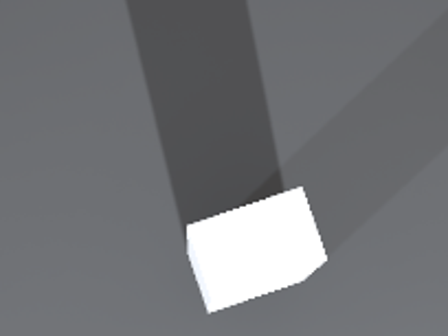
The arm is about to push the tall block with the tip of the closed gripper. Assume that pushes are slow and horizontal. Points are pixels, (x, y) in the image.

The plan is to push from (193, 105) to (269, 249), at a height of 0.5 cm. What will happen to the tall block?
It slides, and turns clockwise by about 25° (seen from above).
